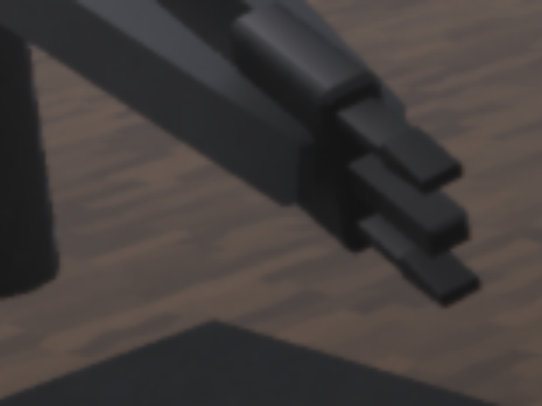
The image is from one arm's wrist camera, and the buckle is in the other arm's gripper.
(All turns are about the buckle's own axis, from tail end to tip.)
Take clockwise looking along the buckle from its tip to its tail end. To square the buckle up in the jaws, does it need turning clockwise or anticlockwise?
Clockwise
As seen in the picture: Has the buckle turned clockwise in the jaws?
No
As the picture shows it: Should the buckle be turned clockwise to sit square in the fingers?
Yes
